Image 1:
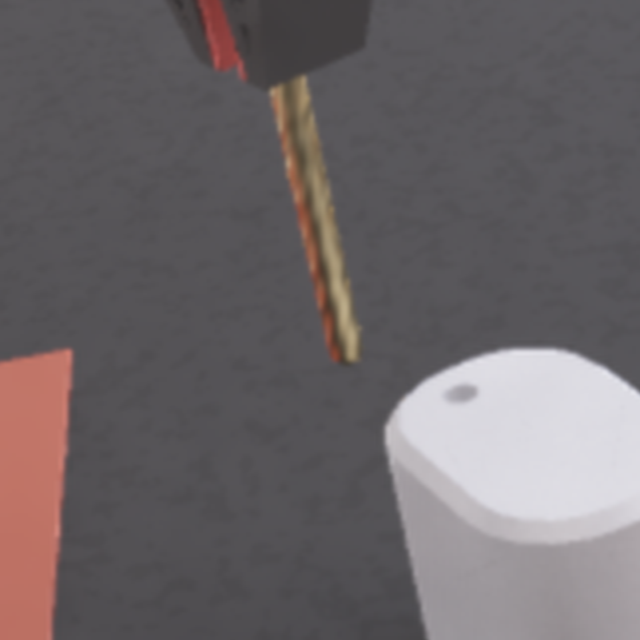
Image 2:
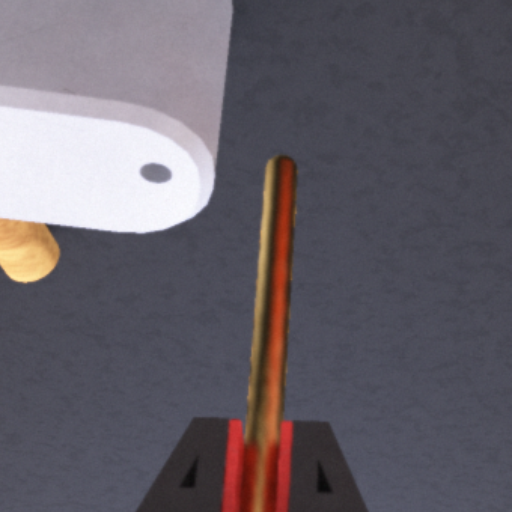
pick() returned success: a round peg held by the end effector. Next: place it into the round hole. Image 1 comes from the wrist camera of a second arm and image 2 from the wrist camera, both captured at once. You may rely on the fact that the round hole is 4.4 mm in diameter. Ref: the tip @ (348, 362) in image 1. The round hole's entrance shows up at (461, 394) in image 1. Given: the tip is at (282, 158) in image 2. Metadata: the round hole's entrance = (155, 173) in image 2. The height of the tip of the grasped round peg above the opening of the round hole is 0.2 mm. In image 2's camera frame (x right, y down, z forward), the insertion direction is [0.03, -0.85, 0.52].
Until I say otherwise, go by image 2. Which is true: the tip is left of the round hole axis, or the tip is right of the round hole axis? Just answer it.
right

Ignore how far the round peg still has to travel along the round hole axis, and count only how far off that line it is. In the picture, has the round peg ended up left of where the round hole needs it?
No

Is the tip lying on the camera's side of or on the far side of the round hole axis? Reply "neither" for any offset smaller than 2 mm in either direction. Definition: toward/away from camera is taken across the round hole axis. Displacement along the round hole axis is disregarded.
camera's side

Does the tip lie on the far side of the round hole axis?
no

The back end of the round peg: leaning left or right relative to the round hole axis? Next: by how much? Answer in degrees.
0 degrees
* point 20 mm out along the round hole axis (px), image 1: (431, 241)
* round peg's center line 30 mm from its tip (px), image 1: (298, 135)
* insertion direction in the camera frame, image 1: [0.14, 0.83, 0.54]
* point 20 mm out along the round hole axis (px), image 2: (137, 302)
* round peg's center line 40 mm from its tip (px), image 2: (263, 446)
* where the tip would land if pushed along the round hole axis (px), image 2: (282, 157)
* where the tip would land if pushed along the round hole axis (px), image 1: (348, 363)

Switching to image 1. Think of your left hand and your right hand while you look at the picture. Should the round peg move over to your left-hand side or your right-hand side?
It should move over to the right-hand side.

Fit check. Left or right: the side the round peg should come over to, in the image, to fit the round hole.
Right
